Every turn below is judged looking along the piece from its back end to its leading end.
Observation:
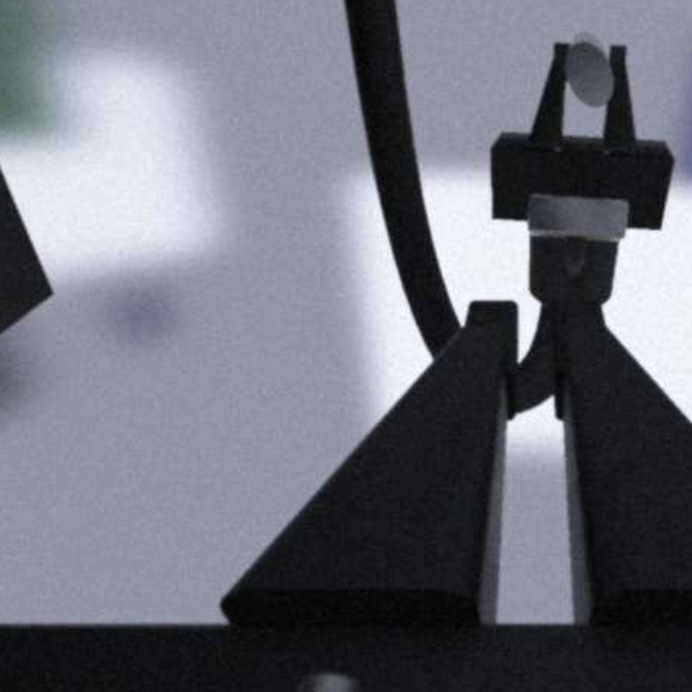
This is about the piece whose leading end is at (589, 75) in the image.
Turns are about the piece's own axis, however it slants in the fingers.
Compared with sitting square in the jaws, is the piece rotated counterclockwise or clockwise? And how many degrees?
30° clockwise
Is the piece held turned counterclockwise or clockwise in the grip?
Clockwise
